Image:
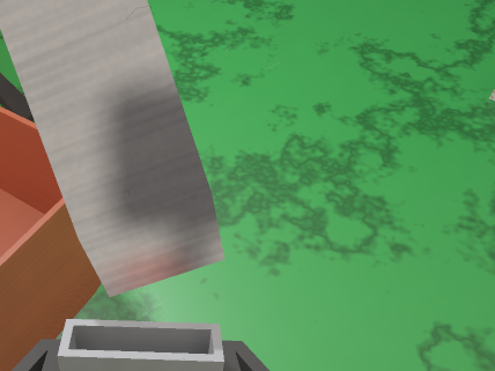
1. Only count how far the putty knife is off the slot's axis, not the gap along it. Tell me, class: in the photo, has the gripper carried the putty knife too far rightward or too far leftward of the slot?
It has carried it too far rightward.

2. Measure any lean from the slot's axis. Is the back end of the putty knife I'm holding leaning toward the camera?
No.

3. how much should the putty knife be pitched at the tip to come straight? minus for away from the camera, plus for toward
-29°

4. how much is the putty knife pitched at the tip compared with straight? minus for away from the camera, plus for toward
+29°

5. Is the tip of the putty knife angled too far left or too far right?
Too far right

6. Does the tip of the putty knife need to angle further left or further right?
Further left

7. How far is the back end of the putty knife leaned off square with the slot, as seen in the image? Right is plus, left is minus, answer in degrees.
-21°
